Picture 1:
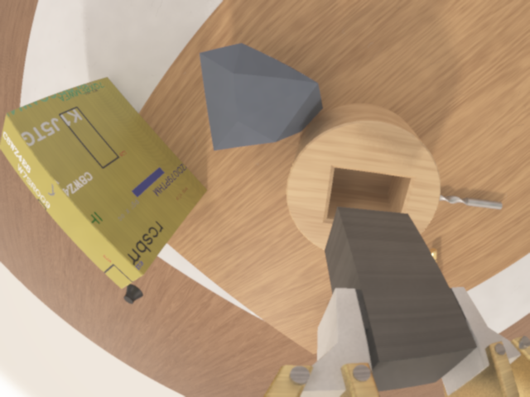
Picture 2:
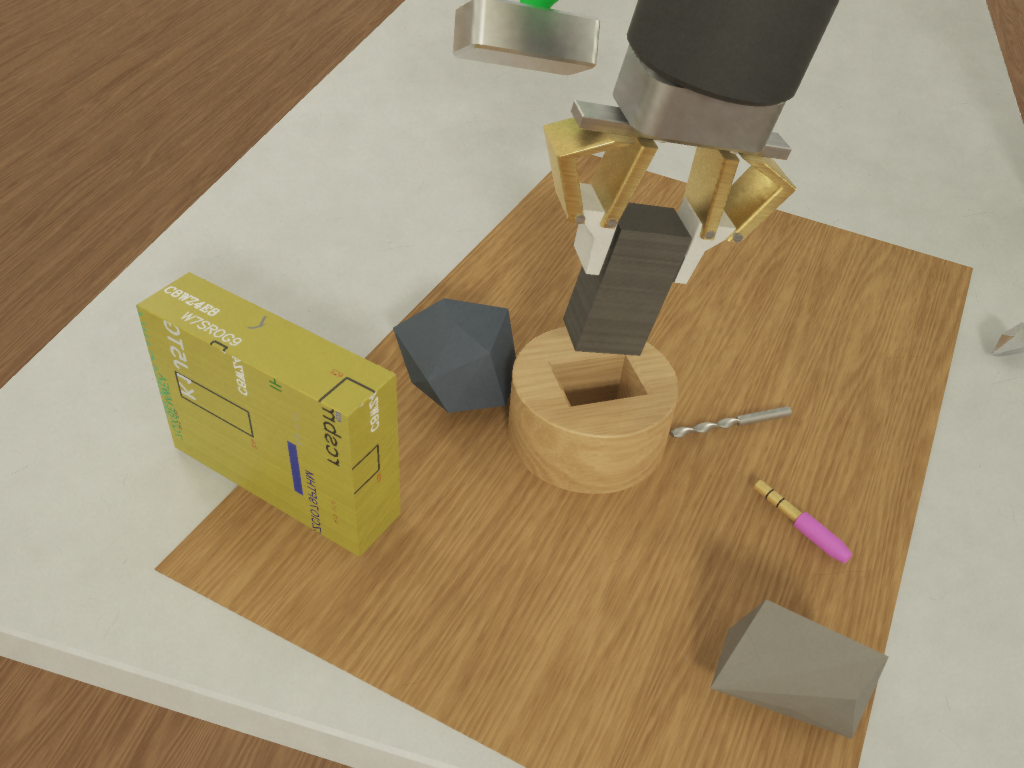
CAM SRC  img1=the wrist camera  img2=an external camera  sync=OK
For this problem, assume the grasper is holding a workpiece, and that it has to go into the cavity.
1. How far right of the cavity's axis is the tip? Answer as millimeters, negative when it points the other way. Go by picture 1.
-3.3
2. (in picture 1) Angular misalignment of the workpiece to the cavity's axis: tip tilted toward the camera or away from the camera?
Toward
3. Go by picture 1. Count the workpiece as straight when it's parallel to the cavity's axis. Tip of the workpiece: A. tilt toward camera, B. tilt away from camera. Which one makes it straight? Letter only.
B
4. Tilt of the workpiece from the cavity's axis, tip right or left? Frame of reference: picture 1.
Left
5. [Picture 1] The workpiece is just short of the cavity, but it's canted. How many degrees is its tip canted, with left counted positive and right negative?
+10°
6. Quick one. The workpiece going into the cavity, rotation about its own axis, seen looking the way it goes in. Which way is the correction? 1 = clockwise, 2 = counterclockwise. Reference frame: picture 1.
2
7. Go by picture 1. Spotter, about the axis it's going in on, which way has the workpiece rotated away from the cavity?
Clockwise
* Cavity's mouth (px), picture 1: (368, 201)
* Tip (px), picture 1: (366, 232)
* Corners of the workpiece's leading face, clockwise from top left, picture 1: (337, 206), (407, 213), (389, 254), (324, 250)
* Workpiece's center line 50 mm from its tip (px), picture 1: (397, 320)
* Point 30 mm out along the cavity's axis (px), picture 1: (373, 234)
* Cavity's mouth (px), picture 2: (599, 376)
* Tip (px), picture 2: (601, 337)
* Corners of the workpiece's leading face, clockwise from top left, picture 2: (562, 319), (625, 324), (640, 356), (574, 351)
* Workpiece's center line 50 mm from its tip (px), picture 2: (633, 257)
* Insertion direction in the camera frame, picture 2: [-0.06, 0.73, 0.68]
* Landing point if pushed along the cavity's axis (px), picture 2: (594, 378)
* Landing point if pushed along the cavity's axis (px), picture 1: (362, 201)
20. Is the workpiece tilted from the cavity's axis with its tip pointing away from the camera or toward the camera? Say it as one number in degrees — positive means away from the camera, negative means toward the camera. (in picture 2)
-4
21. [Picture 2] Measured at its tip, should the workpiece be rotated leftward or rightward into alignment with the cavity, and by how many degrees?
Rightward, 10°
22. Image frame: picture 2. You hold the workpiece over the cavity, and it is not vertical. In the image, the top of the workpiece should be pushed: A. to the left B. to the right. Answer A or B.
A
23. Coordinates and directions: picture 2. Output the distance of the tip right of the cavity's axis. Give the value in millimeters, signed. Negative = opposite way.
-2.6
